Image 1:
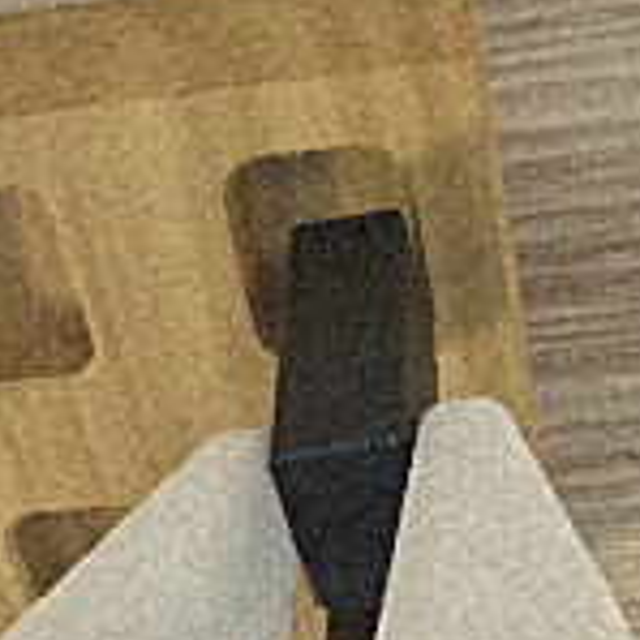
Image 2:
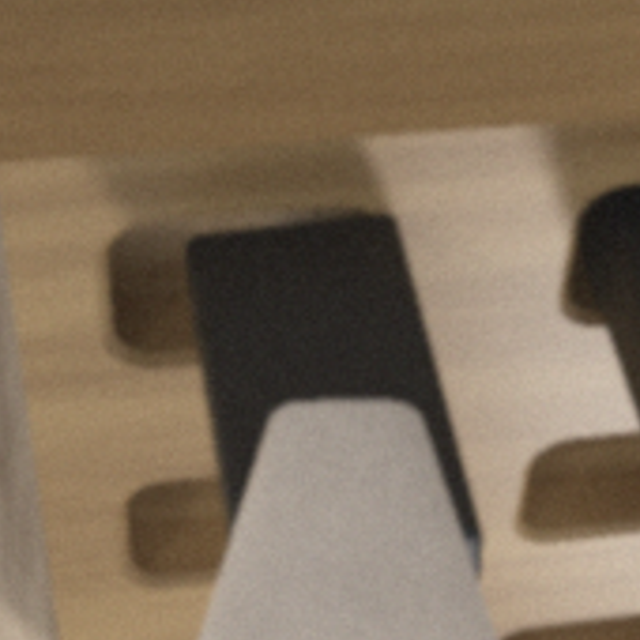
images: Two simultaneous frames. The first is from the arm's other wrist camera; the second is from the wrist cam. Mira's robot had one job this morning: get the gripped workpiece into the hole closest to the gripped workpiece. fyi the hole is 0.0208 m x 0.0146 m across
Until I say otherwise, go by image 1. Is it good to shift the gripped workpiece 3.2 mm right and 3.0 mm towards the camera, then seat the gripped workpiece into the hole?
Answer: No. That move goes the wrong way. Roll the gripped workpiece 3° clockwise, as seen from its tail end. Shift the gripped workpiece 3.2 mm left and 3.0 mm towards the camera. Then slide it straight in.
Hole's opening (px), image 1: (331, 257)
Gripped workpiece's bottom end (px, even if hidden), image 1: (364, 290)
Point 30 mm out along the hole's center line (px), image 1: (308, 483)
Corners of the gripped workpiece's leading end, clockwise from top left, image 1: (294, 227), (396, 209), (431, 350), (334, 367)
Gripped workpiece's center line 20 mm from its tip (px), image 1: (360, 432)
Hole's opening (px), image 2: (245, 290)
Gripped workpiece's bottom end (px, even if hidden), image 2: (292, 267)
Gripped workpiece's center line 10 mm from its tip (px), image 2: (313, 360)
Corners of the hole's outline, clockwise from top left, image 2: (104, 232), (381, 211), (371, 341), (115, 365)
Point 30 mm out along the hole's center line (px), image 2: (307, 603)
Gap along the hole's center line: 0.3 mm
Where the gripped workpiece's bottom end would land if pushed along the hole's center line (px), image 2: (292, 264)
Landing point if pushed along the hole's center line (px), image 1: (364, 288)
